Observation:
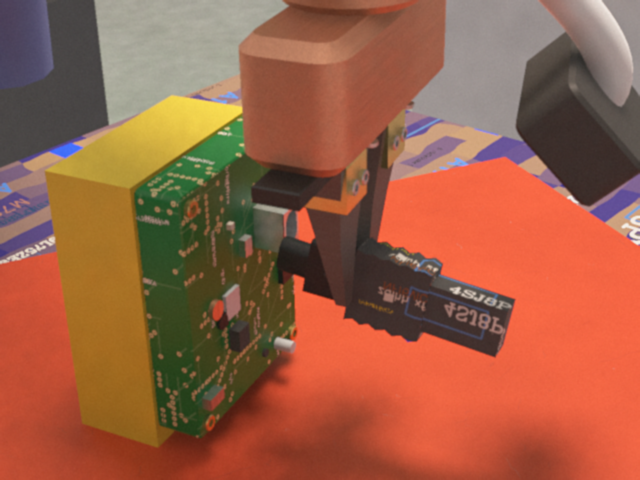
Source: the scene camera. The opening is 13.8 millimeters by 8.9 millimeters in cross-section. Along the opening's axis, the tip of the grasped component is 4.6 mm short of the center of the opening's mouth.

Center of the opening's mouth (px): x=291, y=227
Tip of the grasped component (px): x=282, y=252
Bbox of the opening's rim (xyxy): [285, 210, 296, 244]
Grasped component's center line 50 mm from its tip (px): x=407, y=295
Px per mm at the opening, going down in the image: 2.6
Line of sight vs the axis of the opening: 65°
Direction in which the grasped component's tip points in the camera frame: [-0.91, -0.30, 0.29]
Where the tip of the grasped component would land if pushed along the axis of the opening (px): x=271, y=249
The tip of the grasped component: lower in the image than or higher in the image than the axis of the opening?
Lower
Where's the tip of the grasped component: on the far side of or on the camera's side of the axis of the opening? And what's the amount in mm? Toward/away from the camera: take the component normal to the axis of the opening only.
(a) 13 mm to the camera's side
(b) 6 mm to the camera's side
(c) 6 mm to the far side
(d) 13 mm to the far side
a
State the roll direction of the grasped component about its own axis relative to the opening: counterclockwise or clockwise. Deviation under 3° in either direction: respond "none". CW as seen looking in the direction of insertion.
Clockwise
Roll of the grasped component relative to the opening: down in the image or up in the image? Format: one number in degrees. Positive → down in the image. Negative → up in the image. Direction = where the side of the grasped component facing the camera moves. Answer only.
-7
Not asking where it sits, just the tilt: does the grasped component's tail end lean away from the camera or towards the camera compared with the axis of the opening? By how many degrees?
Away, 6°
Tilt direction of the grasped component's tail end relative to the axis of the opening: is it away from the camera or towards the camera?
Away
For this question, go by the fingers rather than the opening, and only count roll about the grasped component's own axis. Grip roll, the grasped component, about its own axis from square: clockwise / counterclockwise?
Clockwise
